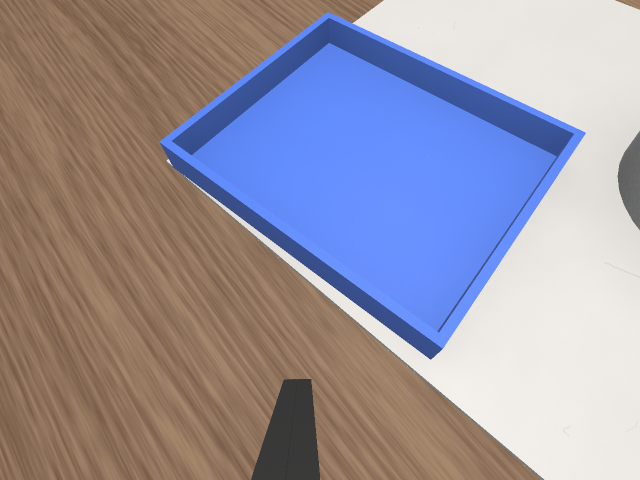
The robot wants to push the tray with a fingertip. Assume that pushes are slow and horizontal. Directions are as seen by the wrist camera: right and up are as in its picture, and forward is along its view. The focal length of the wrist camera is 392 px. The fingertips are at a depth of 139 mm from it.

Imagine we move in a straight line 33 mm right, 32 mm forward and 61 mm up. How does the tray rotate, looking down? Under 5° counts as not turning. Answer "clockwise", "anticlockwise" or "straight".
anticlockwise

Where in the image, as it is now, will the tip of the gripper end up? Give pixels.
[378, 220]

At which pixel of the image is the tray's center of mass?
[368, 157]
